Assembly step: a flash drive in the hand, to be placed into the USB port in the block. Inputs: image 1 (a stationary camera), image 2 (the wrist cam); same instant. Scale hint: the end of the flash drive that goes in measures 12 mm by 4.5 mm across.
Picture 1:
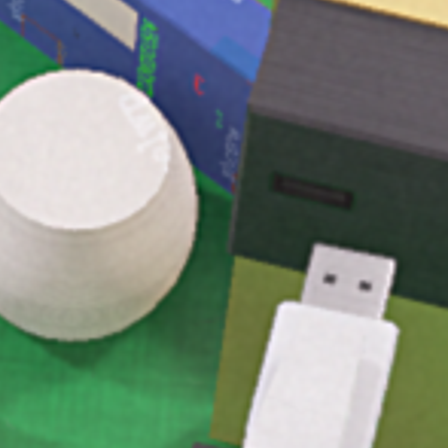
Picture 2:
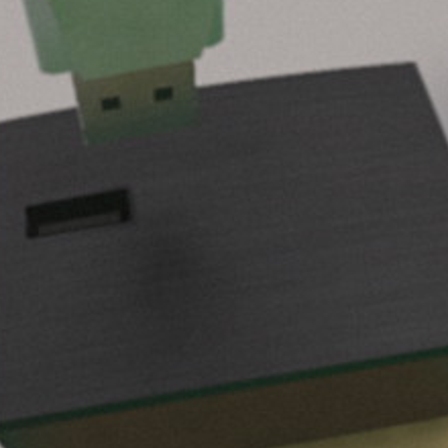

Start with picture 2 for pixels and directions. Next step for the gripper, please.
Tilt the flash drive's back end 3° closer to the camera, pivoting on its leading end. Roll it 3° clockwise, as seen from its back end. Move the flash drive 9.1 mm left and 1.4 mm closer to the camera. Then push it straight in.

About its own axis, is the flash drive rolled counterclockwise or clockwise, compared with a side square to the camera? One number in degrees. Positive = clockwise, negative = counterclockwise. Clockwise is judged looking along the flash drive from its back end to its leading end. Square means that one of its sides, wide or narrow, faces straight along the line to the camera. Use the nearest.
-3
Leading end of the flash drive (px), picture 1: [354, 260]
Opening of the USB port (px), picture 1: [312, 191]
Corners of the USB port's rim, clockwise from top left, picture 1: [274, 172], [354, 192], [350, 210], [271, 190]
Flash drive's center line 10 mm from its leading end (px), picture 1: [340, 314]
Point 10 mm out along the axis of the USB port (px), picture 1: [296, 246]
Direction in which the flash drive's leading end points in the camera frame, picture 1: [0.26, -0.85, 0.46]
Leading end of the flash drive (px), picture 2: [139, 122]
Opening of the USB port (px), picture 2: [77, 213]
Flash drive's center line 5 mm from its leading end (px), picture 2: [134, 88]
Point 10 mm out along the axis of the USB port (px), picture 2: [60, 160]
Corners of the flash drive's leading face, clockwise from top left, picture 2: [81, 118], [191, 98], [198, 127], [85, 148]
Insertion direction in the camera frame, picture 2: [0.00, 0.39, 0.92]
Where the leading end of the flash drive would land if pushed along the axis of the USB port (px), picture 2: [150, 184]
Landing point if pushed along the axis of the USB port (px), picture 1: [371, 197]

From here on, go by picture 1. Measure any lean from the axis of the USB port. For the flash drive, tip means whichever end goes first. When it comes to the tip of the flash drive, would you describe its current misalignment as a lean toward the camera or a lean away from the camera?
Away

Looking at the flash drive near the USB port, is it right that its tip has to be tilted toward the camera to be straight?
Yes
